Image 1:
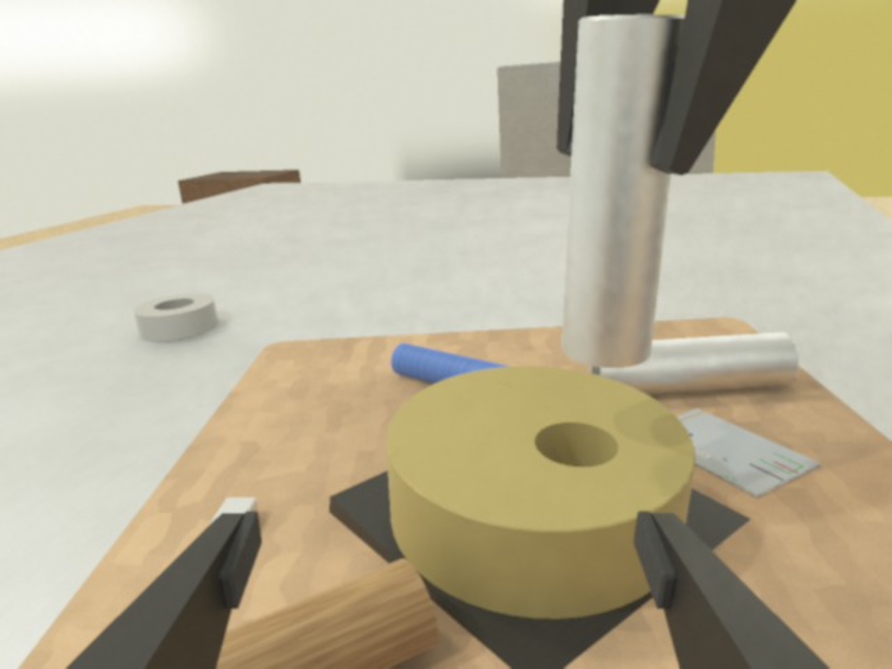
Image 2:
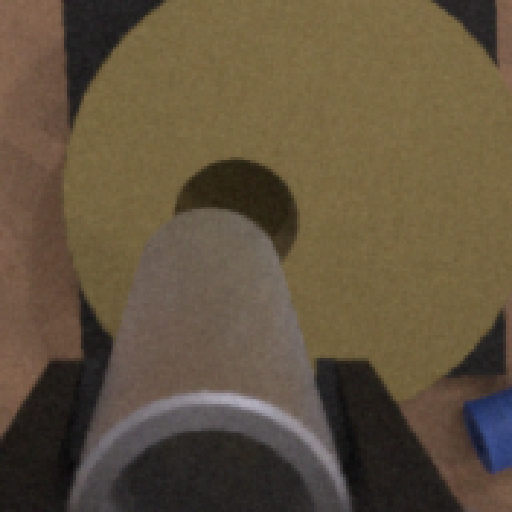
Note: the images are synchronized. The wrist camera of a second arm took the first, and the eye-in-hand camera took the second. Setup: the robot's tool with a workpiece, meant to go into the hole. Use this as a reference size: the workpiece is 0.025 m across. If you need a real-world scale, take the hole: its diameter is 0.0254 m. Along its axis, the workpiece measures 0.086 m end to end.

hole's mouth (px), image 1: (576, 443)
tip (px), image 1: (605, 348)
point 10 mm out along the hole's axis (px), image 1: (578, 415)
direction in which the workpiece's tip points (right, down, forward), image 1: [0.02, 0.92, 0.40]
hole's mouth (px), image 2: (235, 221)
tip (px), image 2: (209, 280)
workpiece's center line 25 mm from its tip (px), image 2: (209, 324)
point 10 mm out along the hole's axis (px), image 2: (236, 231)
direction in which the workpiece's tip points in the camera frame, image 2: [0.00, -0.07, 1.00]
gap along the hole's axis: 32.8 mm
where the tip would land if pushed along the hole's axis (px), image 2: (209, 239)
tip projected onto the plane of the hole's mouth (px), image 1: (597, 446)

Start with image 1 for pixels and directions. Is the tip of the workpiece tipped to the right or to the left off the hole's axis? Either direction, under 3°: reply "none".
none

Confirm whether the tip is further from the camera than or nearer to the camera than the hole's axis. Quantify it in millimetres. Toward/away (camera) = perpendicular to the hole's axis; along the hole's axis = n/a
0.6 mm nearer

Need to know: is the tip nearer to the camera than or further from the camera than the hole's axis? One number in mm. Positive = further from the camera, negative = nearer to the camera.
-0.6

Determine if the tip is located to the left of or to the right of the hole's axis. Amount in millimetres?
6.4 mm right

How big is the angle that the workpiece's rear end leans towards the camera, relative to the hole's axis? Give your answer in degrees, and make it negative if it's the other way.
0
